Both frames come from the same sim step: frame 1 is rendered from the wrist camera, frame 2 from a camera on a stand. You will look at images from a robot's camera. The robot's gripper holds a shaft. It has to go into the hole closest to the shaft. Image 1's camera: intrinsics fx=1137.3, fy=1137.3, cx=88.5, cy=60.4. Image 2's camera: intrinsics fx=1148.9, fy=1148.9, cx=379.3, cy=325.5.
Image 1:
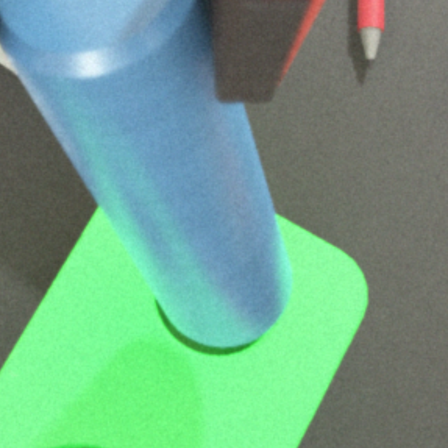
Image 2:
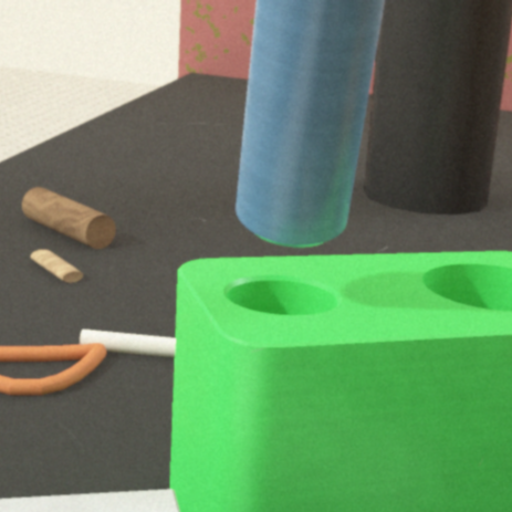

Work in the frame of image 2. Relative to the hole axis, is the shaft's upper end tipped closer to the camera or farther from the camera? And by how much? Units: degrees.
closer, 17 deg
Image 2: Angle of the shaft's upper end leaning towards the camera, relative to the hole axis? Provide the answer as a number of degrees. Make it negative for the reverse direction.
17
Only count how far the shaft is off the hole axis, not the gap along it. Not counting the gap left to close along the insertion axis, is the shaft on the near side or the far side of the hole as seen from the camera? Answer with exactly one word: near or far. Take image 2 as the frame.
far
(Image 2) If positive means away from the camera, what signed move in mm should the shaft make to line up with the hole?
-1.0 mm
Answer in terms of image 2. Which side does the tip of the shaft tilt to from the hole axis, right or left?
left
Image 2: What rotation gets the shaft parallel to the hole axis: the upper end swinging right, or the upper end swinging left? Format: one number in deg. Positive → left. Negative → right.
3
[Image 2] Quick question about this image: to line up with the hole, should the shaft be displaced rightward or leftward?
It should be displaced leftward.
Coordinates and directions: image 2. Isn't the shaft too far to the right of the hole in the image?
Yes
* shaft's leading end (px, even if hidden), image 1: (225, 283)
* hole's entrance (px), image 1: (216, 291)
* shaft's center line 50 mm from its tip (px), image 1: (180, 182)
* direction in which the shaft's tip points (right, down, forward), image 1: [0.25, 0.50, 0.83]
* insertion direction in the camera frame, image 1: [0.02, 0.33, 0.94]
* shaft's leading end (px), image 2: (290, 219)
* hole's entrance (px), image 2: (282, 294)
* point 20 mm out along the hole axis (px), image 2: (288, 216)
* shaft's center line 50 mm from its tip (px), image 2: (316, 27)
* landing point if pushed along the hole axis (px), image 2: (285, 293)
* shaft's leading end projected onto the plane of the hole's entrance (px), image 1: (217, 296)
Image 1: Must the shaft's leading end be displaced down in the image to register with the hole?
no
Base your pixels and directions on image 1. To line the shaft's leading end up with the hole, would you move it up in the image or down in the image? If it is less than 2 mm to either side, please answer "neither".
neither
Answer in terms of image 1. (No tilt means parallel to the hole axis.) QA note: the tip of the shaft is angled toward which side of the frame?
Right
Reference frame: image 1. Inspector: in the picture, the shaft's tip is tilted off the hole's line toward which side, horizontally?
Right
